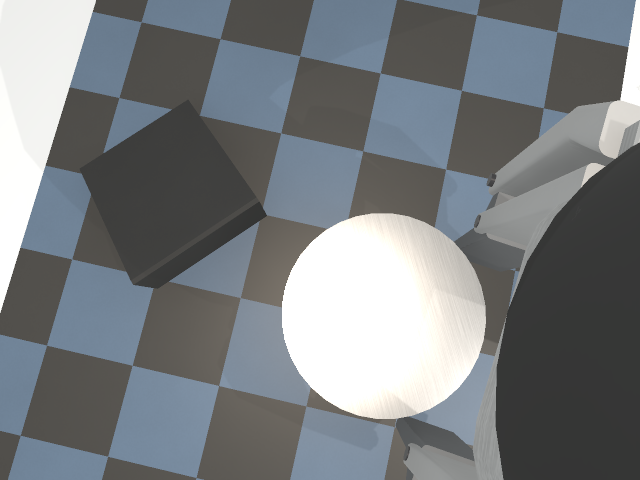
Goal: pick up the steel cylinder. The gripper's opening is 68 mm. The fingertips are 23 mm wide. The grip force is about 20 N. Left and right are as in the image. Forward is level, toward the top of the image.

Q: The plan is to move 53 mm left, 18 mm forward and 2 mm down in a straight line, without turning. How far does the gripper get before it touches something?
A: About 16 mm
